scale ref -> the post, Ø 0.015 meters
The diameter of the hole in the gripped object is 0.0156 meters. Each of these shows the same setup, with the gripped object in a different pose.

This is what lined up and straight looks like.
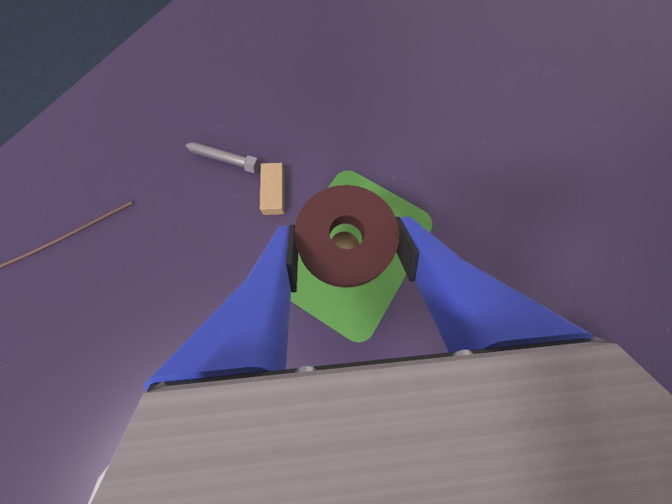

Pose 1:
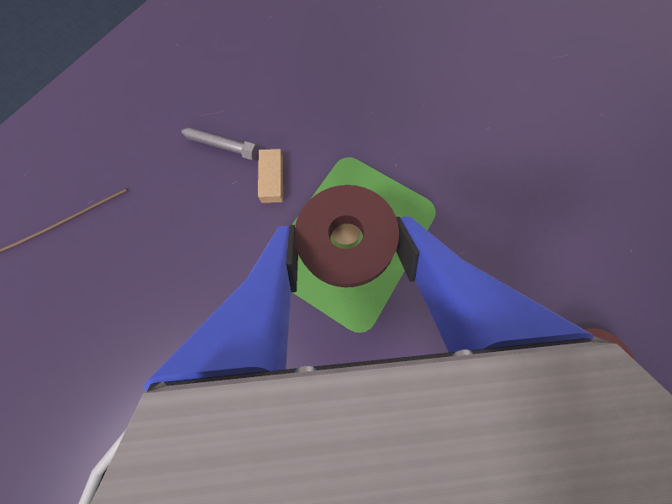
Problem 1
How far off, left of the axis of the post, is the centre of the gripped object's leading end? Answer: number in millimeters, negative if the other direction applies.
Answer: -1.4
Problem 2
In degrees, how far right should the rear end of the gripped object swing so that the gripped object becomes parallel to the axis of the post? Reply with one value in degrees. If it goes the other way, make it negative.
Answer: +6
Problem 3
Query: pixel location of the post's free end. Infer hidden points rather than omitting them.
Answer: x=345, y=229
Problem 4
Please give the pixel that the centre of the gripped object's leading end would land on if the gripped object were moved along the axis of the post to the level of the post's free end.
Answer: x=346, y=240
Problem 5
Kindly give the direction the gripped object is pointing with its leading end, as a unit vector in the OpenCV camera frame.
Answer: [0.07, 0.29, 0.95]

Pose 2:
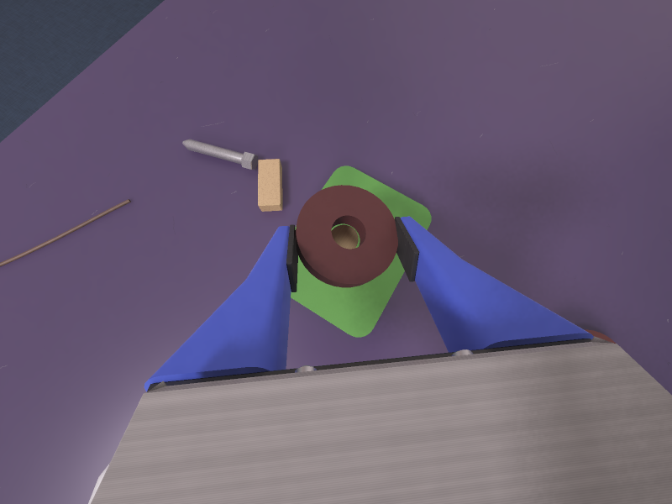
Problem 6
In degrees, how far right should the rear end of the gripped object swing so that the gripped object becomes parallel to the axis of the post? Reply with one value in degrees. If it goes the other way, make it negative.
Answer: -9
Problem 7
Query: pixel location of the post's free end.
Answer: x=343, y=238
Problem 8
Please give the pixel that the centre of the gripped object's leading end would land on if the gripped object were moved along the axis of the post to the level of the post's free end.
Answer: x=343, y=244
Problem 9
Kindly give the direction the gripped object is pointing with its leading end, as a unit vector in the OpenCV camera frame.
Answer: [-0.19, 0.29, 0.94]

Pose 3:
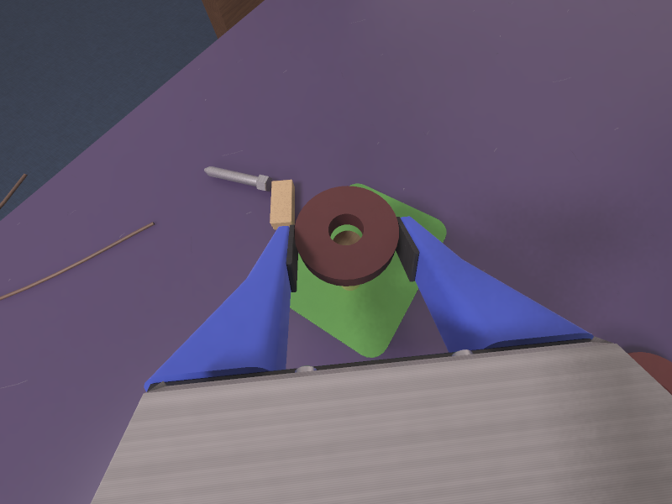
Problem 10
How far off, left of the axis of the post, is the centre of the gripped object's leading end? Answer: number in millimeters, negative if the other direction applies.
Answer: +0.1
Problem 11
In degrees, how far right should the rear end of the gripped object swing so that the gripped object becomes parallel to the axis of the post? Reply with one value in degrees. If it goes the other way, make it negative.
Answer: 0
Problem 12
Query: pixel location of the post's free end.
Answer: x=347, y=244
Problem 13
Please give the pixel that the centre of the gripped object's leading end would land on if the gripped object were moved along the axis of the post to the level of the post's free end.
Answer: x=347, y=244
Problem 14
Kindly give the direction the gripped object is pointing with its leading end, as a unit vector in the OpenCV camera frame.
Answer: [0.07, 0.41, 0.91]

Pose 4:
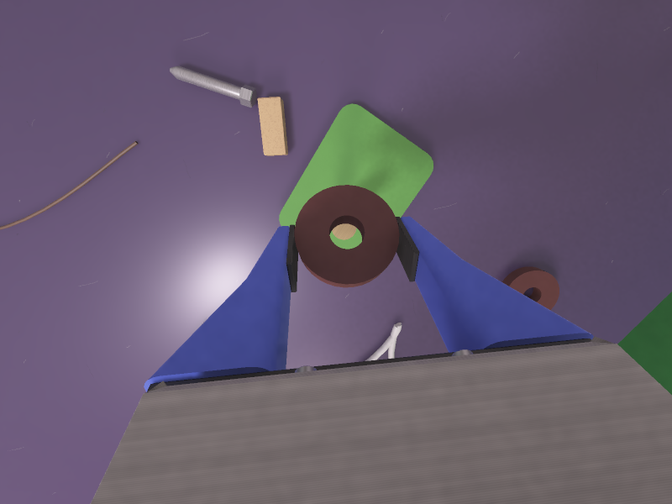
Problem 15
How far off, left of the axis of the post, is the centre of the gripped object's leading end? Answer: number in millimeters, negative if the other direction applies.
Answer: 0.0
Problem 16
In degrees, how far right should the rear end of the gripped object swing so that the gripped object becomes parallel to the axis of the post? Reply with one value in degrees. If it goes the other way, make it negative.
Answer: -2
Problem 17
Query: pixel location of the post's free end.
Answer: x=343, y=227
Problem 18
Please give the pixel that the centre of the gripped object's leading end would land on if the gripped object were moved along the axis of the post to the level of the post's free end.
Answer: x=343, y=224
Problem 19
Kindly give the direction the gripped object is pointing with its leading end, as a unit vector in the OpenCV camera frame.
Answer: [-0.03, 0.29, 0.96]

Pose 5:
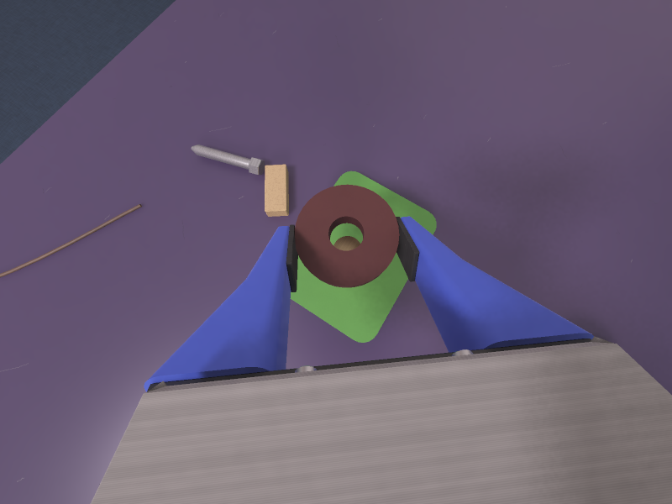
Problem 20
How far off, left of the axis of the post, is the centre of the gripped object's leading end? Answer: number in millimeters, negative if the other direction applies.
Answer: +1.3
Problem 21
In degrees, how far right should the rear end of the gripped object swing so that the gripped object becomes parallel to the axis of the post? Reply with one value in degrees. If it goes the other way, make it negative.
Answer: +3
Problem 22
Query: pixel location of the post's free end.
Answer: x=347, y=249
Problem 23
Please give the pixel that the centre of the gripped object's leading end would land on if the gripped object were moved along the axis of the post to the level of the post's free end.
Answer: x=345, y=245
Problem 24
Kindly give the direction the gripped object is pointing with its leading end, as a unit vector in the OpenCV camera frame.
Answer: [0.05, 0.22, 0.98]

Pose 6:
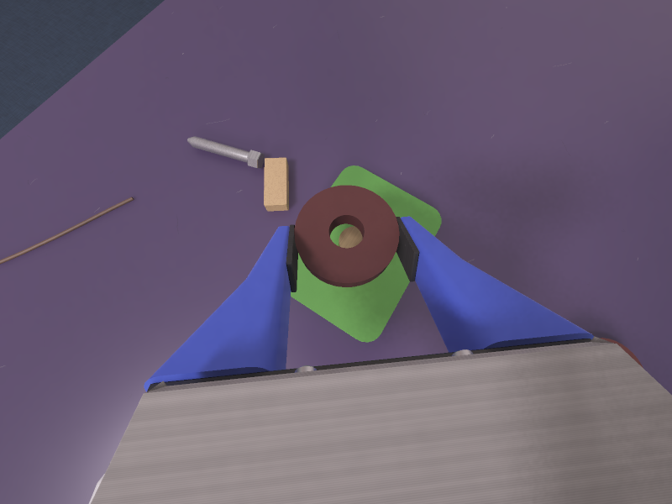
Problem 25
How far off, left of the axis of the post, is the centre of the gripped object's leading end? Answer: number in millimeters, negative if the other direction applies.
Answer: +4.0
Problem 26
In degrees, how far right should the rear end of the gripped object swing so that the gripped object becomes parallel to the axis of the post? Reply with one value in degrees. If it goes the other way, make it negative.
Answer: +2
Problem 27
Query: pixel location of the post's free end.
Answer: x=354, y=240
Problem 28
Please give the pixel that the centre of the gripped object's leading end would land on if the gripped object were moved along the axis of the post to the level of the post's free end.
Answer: x=345, y=241
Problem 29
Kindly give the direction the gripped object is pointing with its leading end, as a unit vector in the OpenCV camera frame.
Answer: [0.01, 0.32, 0.95]

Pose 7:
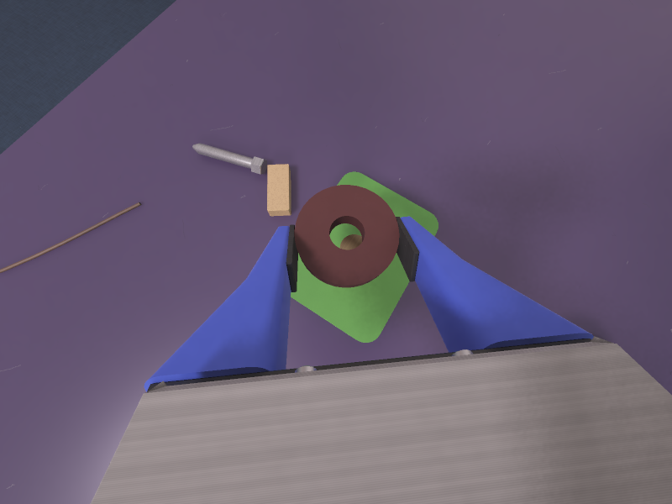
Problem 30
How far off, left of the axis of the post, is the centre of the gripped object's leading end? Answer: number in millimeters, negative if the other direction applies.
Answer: +5.3
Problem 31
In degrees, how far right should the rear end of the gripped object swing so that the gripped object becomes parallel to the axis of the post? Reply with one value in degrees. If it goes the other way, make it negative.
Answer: 0
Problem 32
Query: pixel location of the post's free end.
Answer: x=354, y=248
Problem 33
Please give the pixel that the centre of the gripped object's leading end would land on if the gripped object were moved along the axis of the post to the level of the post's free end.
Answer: x=344, y=245
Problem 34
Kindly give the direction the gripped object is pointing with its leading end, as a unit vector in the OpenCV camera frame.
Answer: [-0.03, 0.26, 0.97]
